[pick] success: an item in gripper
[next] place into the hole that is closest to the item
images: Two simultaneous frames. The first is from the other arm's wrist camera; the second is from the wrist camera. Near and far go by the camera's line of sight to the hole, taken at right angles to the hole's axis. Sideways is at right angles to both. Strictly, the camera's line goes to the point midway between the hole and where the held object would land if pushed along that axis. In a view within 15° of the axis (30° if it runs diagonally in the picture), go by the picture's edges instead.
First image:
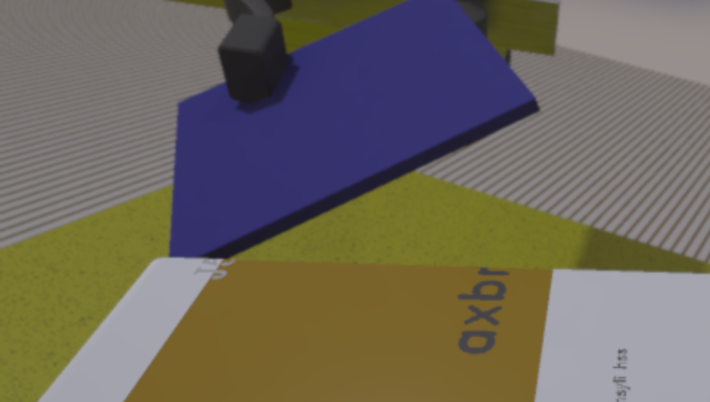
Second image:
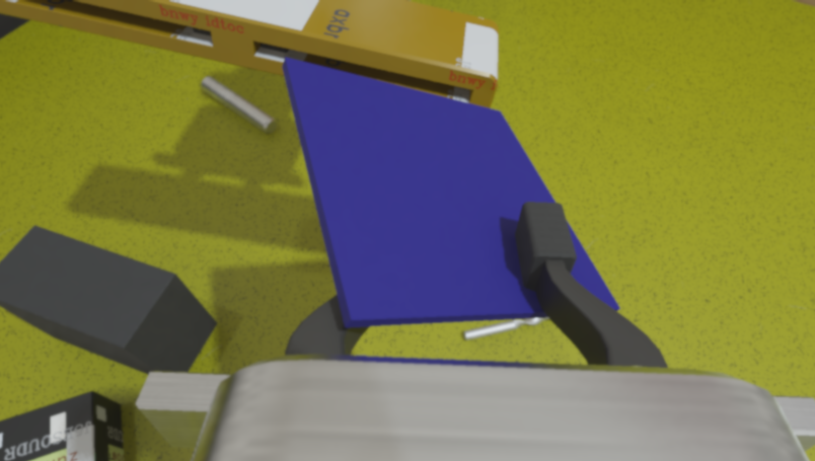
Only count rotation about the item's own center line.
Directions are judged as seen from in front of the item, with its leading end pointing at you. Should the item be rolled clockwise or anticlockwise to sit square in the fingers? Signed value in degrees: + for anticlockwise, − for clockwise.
-26

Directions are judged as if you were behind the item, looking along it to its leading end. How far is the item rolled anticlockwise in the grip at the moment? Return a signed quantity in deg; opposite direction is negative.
-26

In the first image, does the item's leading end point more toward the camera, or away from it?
Toward

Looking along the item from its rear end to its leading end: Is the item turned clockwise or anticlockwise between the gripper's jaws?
Clockwise

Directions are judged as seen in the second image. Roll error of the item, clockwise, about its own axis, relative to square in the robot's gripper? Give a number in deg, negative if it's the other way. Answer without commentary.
+26
